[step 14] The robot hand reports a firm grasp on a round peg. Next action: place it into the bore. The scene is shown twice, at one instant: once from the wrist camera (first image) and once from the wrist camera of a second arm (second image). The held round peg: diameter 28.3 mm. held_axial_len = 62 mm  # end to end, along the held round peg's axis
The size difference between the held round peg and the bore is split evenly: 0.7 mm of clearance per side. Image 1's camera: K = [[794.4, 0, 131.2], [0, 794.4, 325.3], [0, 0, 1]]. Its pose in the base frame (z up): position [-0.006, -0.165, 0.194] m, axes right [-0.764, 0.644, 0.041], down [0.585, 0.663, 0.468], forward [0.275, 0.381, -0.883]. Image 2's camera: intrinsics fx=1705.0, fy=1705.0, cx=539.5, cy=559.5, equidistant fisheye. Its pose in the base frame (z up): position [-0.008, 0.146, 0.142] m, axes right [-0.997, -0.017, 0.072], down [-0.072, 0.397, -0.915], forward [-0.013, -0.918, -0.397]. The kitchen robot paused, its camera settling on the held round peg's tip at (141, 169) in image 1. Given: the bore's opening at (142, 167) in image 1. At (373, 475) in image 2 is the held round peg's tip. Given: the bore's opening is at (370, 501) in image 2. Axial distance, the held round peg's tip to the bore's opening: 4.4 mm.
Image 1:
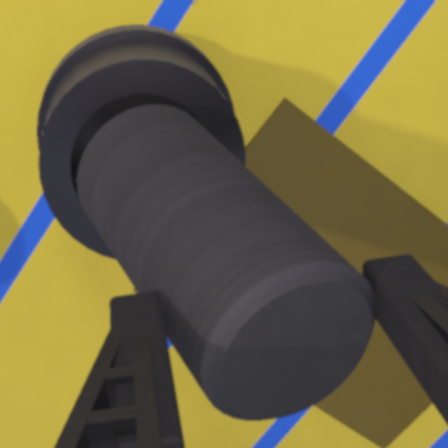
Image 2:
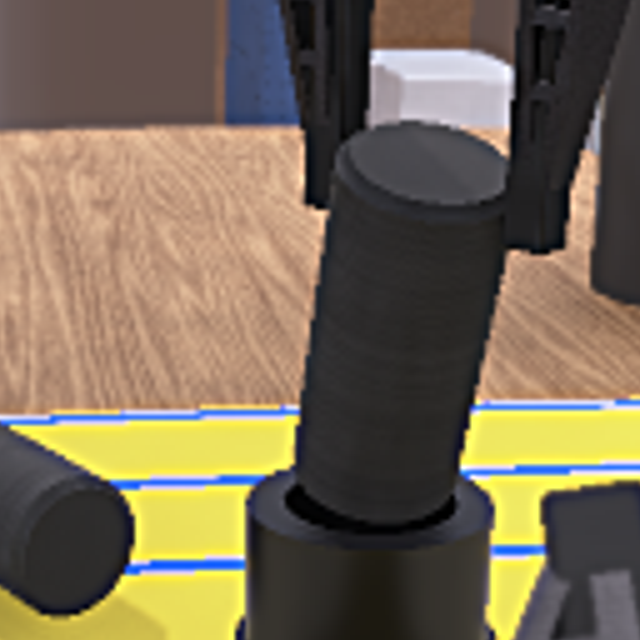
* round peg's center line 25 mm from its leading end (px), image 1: (192, 229)
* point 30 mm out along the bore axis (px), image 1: (151, 218)
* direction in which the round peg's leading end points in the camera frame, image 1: [-0.35, -0.57, 0.74]
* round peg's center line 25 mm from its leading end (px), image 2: (394, 357)
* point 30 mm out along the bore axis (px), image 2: (377, 331)
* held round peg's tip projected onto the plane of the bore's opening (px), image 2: (372, 499)
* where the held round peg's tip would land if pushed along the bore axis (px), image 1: (140, 163)

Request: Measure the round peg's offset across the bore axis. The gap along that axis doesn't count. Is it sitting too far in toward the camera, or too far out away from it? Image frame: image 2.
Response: Too far out away from it

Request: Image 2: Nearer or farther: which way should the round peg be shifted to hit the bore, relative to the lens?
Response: Nearer

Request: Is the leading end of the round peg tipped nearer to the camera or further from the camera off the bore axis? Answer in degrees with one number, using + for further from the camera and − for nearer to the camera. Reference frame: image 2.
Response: 19.4

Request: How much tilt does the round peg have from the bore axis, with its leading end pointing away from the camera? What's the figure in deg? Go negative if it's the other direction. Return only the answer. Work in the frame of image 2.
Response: 19.4

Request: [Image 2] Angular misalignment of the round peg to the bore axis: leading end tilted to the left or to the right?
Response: left

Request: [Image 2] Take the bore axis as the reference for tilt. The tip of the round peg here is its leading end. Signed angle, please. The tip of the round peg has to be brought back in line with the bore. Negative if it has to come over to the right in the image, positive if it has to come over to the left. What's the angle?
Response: -6.1°

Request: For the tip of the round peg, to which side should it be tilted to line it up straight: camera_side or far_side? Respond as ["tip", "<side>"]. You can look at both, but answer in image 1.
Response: ["tip", "far_side"]

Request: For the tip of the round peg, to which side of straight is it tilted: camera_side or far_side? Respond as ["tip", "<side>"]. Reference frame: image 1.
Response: ["tip", "camera_side"]

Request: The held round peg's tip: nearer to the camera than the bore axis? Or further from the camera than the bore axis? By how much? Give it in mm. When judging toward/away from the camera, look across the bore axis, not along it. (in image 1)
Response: 0.9 mm nearer

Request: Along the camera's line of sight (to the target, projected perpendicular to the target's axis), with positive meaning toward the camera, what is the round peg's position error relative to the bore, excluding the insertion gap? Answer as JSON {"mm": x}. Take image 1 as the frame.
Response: {"mm": 0.9}
